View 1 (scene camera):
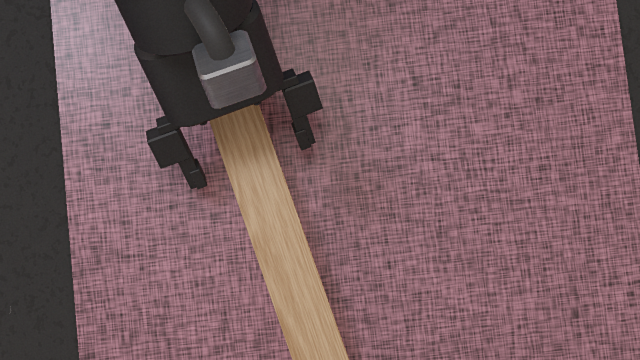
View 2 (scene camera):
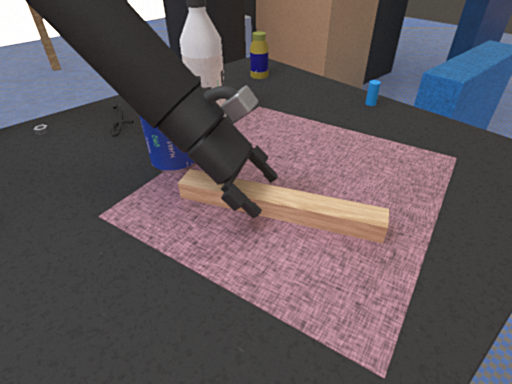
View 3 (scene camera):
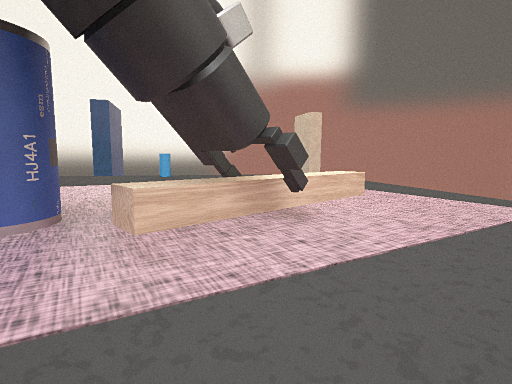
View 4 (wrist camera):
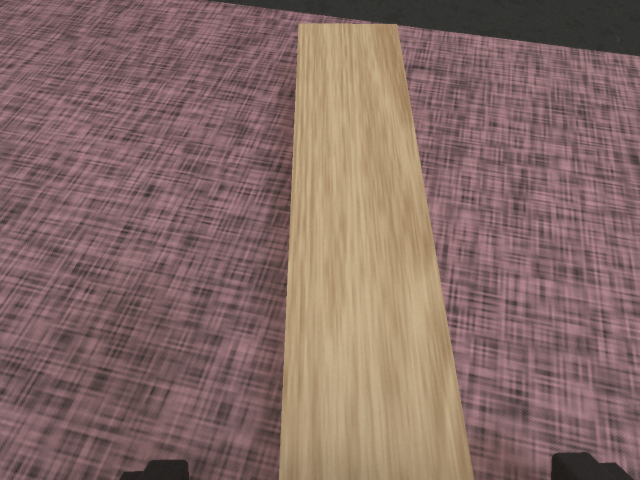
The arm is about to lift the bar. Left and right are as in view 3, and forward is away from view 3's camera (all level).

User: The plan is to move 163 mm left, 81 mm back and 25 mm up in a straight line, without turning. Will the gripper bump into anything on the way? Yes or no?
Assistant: Yes
